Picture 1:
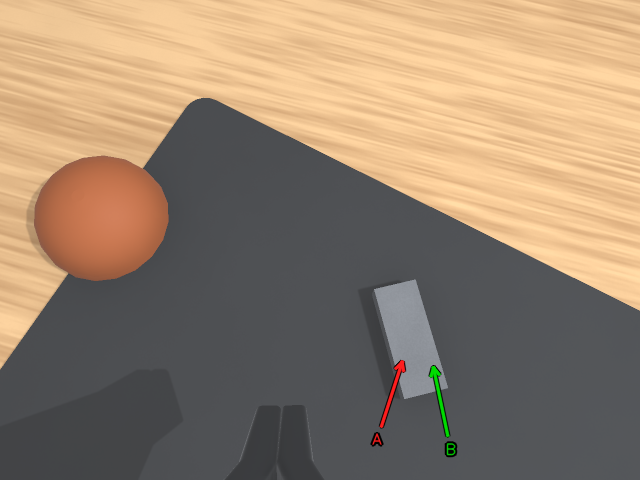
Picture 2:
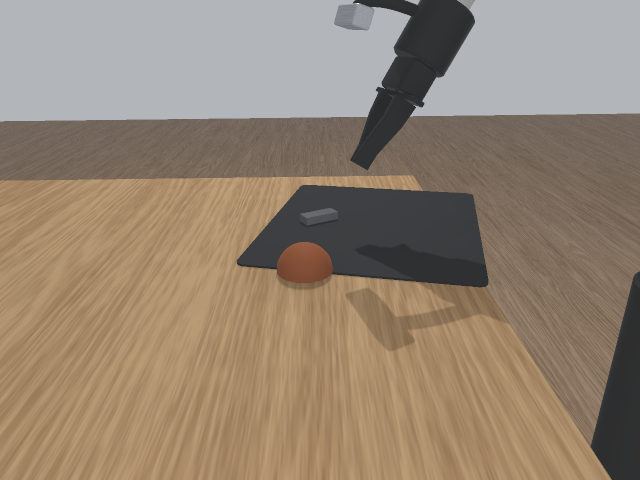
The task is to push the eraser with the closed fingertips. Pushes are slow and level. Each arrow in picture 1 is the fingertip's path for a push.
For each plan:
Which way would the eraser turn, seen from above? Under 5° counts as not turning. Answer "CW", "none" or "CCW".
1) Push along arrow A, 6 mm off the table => CCW
